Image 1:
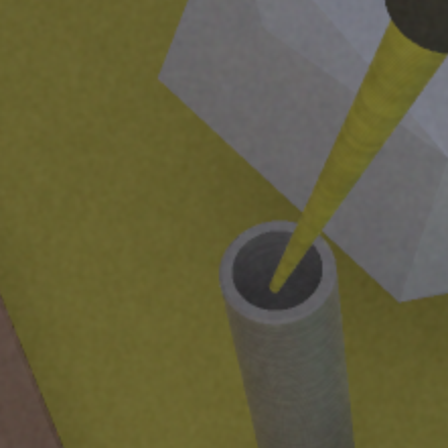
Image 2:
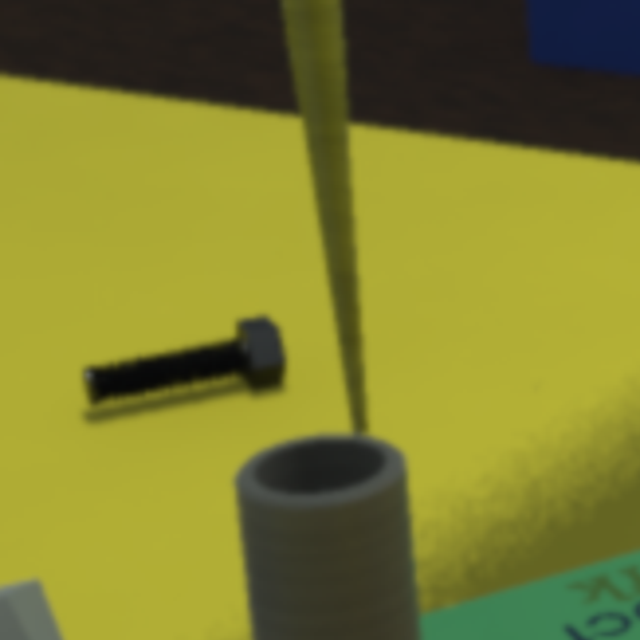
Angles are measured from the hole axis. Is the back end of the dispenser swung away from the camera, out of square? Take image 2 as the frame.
Yes
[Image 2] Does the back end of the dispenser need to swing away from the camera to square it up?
No
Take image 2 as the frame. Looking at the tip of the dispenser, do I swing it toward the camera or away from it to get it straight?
Away
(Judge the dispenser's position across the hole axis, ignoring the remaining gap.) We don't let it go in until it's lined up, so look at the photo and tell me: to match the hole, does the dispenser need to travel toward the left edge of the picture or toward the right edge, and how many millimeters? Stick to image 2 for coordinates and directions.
Toward the left edge, 3 mm
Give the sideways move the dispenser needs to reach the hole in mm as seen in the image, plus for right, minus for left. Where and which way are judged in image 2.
-3 mm
